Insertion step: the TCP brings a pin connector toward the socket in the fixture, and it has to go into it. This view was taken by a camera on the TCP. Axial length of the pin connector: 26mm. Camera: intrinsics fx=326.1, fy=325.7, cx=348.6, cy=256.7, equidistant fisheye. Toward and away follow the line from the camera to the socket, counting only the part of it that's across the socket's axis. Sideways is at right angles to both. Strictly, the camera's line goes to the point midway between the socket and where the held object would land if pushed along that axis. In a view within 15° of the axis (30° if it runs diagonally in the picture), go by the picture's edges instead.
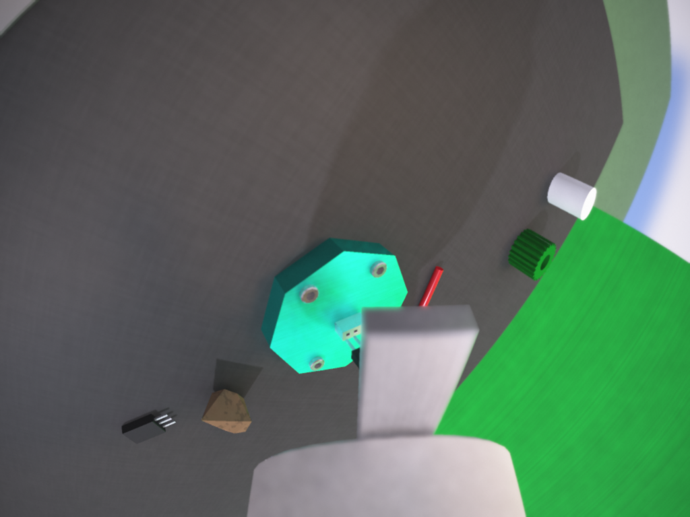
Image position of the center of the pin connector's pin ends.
(354, 336)

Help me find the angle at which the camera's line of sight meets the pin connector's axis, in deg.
55 degrees

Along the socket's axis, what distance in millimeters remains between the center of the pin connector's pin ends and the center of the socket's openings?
2.7 mm

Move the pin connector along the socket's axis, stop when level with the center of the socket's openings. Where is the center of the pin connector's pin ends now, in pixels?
(350, 332)

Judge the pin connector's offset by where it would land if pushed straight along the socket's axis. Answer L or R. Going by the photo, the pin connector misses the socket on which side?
L

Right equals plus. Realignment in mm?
1.8 mm

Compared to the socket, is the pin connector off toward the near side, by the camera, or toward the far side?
Toward the near side, 1.7 mm.

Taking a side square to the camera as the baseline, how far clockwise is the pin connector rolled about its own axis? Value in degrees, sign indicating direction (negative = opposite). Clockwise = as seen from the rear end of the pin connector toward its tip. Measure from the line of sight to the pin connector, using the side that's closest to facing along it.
+25

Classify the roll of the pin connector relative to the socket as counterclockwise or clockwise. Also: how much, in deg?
0 degrees
